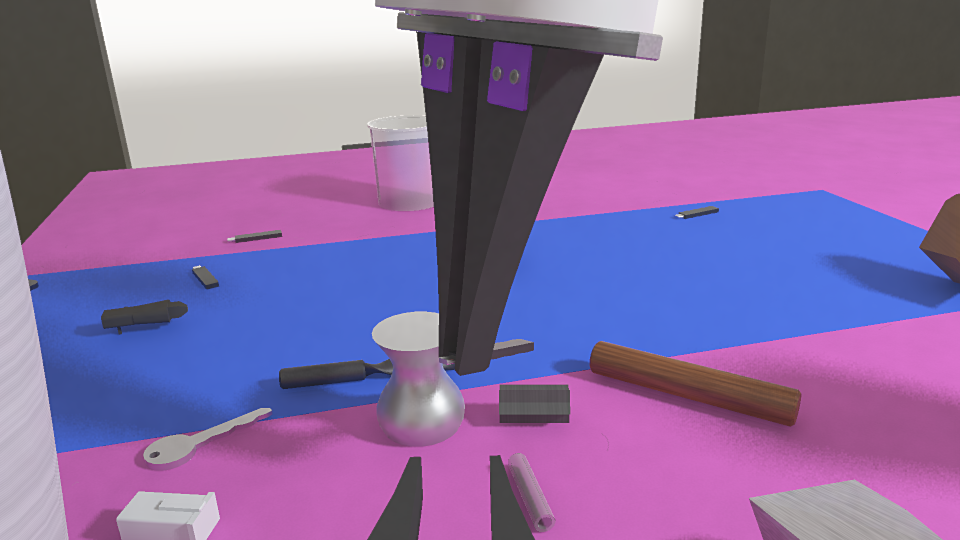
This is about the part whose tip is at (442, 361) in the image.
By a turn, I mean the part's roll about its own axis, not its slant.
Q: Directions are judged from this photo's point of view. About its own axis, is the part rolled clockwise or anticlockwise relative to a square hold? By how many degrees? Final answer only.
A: 13 degrees anticlockwise

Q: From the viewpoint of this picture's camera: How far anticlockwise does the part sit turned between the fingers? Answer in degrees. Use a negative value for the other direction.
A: 13

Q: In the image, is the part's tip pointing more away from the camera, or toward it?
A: Toward
